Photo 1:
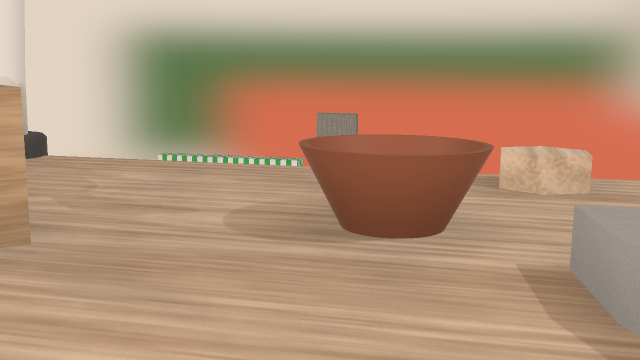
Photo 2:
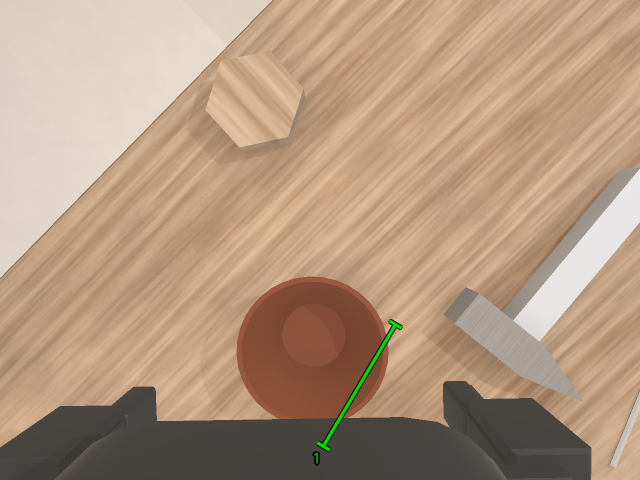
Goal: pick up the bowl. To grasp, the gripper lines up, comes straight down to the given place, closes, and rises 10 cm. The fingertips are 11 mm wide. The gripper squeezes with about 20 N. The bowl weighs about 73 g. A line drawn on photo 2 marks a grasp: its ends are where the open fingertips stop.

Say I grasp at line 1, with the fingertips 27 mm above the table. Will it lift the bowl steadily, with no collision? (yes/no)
no
